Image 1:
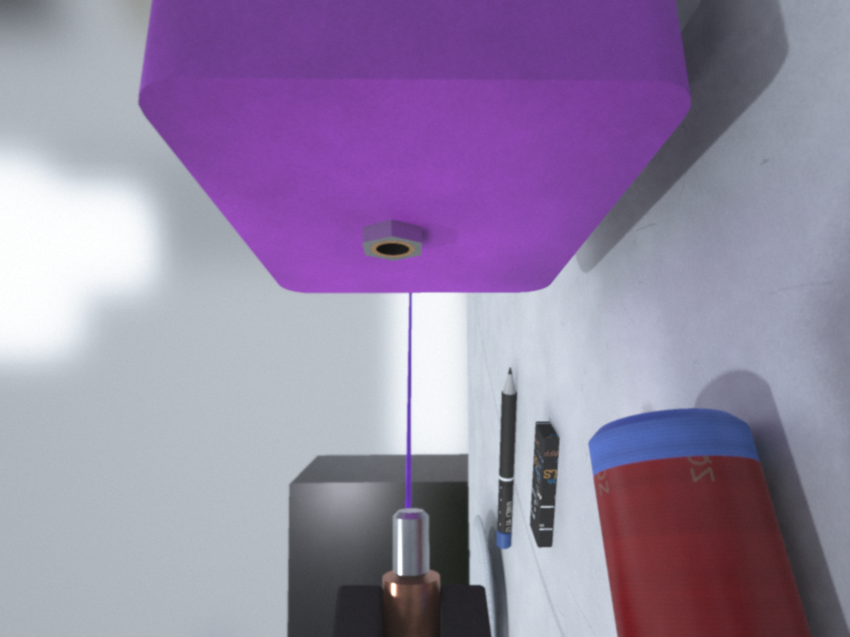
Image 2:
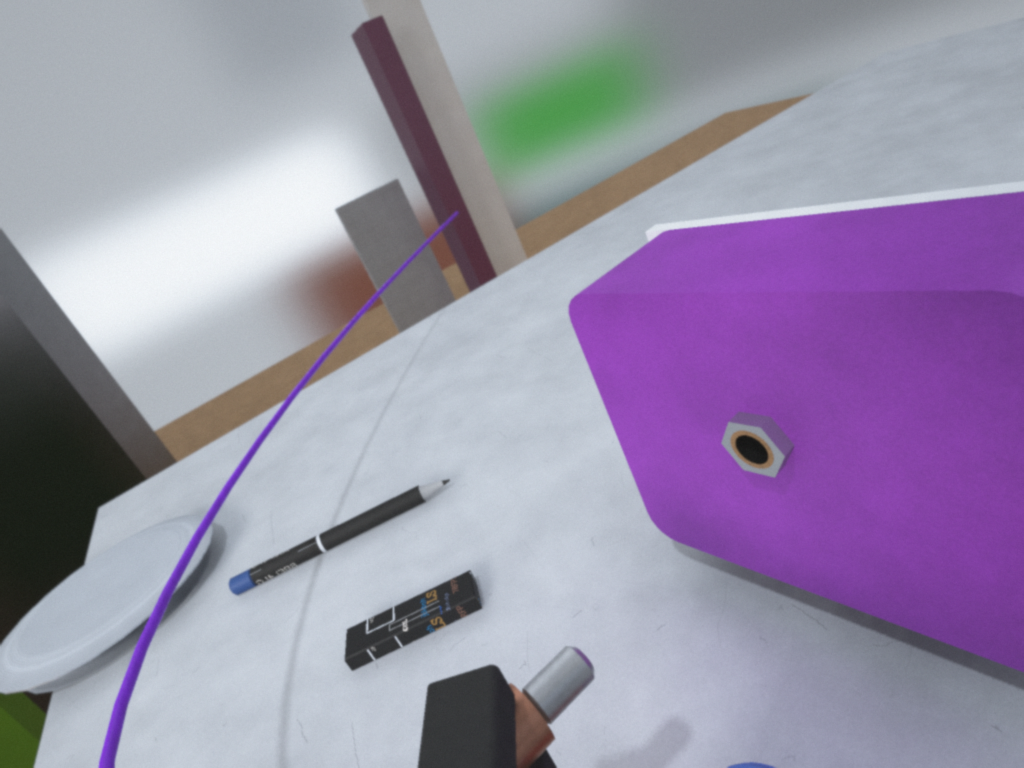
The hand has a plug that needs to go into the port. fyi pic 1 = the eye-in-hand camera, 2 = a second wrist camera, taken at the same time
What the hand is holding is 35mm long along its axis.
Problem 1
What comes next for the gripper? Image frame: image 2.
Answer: Swing the plug's rear end 3 degrees to the right and 3 degrees toward the viewer, pivoting on its tip. Shift the plug 3 mm to the left and 3 mm toward the viewer. Then push it straight in.
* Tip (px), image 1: [410, 510]
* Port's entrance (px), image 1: [392, 249]
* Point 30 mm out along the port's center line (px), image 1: [392, 364]
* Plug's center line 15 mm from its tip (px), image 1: [411, 580]
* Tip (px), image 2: [583, 658]
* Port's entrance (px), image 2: [751, 449]
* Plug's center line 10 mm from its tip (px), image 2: [547, 695]
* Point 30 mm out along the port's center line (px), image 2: [677, 531]
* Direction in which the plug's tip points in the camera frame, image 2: [0.74, -0.54, 0.39]
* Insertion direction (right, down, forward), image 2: [0.71, -0.54, 0.45]
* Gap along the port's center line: 64 mm
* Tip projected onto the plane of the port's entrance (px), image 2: [756, 464]
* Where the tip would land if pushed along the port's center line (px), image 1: [410, 249]

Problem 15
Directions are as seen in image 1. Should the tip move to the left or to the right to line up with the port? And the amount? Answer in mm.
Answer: Left, 4 mm

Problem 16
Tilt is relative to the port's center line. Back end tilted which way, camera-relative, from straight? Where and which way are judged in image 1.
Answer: Away from the camera.
